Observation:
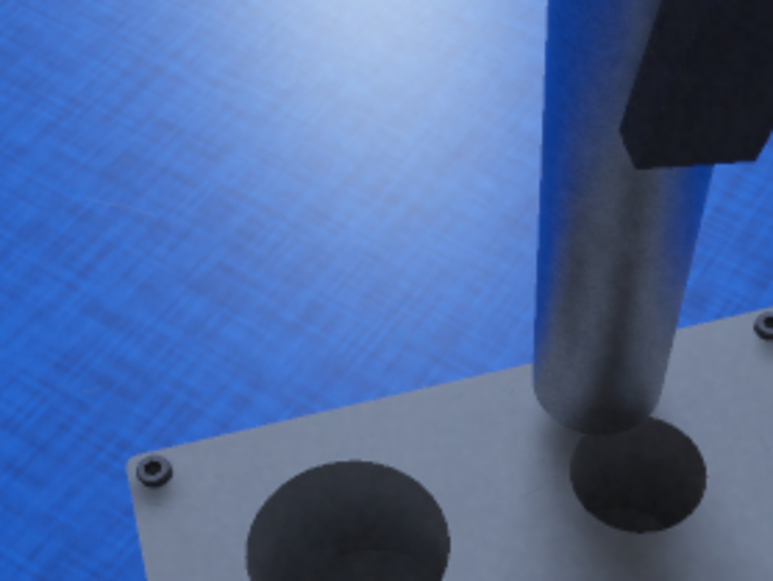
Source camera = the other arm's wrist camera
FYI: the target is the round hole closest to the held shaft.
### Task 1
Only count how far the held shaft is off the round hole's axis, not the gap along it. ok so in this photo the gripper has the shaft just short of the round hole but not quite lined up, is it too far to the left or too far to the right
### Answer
too far to the left
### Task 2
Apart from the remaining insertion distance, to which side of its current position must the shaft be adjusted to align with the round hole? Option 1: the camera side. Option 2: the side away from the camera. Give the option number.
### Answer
1
